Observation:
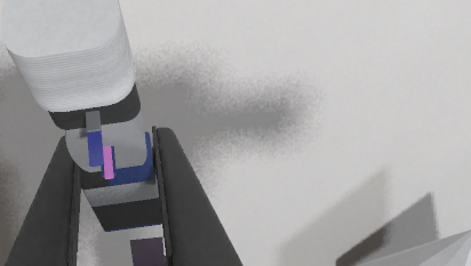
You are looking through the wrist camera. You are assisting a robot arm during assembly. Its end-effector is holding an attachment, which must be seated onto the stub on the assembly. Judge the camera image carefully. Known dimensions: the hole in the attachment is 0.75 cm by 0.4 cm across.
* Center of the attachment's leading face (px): (133, 206)
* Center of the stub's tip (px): (145, 232)
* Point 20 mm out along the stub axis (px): (137, 163)
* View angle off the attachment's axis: 21.2°
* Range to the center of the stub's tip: 15.6 cm
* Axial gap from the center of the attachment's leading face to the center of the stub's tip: 8 mm
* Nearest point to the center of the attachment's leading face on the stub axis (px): (142, 205)
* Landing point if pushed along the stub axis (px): (136, 233)
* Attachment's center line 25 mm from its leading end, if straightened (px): (121, 111)
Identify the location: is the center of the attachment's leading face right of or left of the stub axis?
Left
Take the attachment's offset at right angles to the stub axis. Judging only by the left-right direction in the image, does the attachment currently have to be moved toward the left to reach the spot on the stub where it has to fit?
No
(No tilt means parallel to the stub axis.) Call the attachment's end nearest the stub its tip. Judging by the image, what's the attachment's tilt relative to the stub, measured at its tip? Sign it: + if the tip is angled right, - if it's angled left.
4.7°
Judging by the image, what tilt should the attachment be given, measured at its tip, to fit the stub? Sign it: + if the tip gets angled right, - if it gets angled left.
-4.7°
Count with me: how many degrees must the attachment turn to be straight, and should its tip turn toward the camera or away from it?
23.3 degrees, toward the camera.
